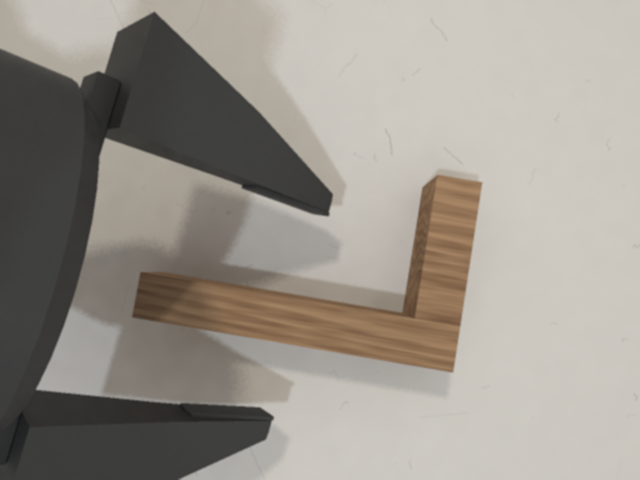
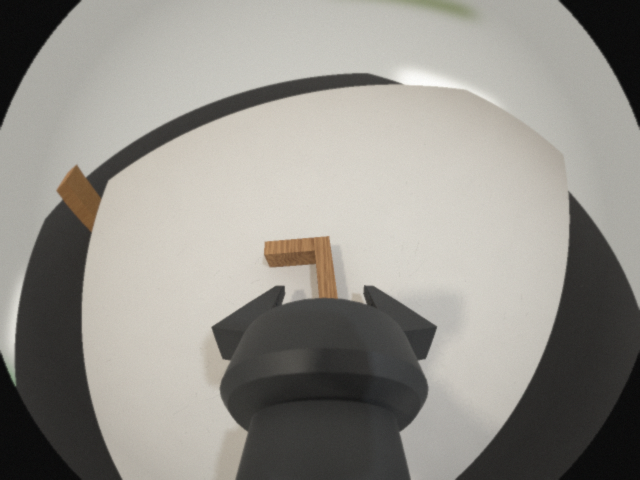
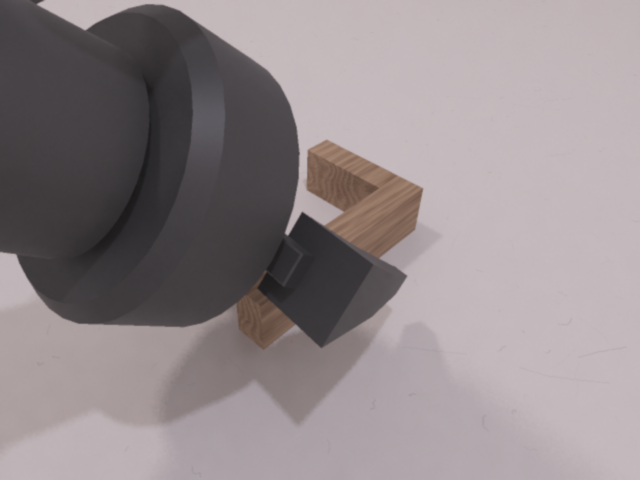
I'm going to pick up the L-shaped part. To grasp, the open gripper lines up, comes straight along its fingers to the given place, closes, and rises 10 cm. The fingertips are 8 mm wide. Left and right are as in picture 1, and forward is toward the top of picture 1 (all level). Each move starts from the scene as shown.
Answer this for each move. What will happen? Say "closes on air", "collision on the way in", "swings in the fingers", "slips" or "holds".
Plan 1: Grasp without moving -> holds
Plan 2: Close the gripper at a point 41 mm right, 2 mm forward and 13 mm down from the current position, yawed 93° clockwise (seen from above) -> holds
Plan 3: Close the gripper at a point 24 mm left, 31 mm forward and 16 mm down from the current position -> collision on the way in
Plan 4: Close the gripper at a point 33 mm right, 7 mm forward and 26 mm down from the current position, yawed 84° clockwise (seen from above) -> collision on the way in
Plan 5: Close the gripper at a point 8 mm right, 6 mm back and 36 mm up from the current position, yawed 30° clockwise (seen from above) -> closes on air
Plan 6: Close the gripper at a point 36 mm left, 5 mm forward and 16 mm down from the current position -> holds
